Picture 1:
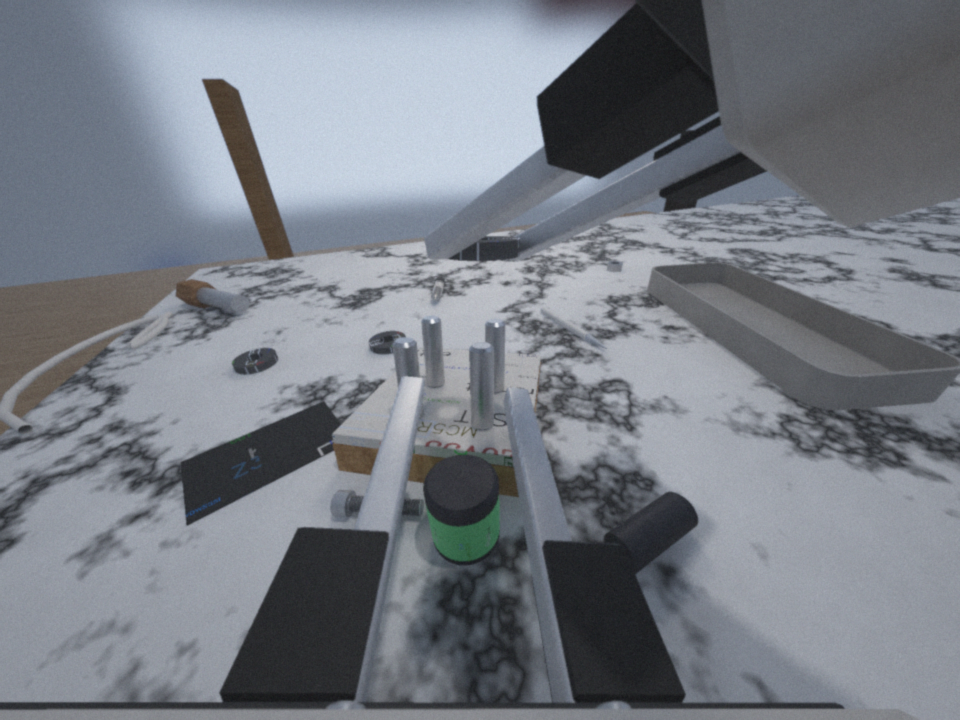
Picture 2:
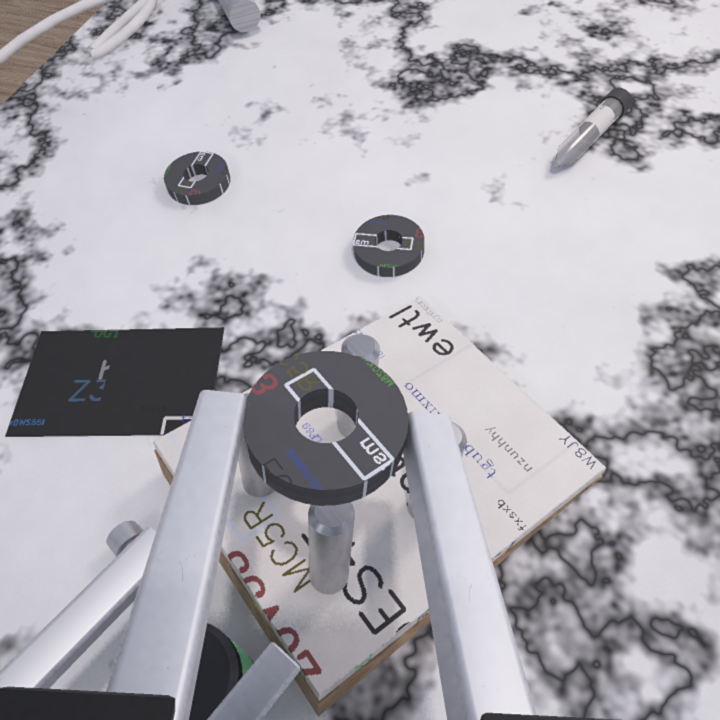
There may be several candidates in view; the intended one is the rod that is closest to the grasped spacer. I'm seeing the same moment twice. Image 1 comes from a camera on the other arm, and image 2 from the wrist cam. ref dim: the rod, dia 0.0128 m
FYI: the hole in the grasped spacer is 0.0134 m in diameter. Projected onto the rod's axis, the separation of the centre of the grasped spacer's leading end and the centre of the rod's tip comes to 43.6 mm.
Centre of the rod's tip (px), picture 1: [481, 345]
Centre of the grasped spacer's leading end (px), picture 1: [480, 256]
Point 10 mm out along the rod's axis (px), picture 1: [481, 326]
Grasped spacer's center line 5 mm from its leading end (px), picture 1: [480, 244]
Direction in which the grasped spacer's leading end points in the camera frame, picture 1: [0.01, 0.91, 0.41]
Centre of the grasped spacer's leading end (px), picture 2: [325, 433]
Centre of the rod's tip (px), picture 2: [331, 511]
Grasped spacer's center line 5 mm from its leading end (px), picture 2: [326, 420]
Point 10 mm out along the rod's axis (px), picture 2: [332, 494]
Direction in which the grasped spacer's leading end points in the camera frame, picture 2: [-0.05, 0.62, 0.79]
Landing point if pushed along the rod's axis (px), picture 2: [323, 520]
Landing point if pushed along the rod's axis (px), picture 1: [481, 347]
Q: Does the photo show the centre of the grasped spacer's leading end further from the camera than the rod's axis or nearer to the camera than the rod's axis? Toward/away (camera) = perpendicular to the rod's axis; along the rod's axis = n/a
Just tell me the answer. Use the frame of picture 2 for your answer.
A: Nearer
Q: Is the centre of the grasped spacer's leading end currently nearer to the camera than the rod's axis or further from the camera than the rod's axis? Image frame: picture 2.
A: Nearer
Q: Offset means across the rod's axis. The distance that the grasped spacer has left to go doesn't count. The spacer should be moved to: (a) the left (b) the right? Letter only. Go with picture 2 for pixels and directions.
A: b
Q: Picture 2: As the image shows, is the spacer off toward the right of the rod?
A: No
